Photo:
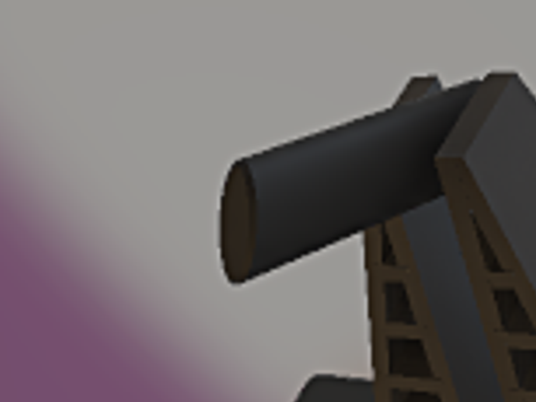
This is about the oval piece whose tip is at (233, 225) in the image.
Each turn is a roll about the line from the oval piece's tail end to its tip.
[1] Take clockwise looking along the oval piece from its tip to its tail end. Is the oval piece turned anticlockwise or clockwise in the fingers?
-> Clockwise
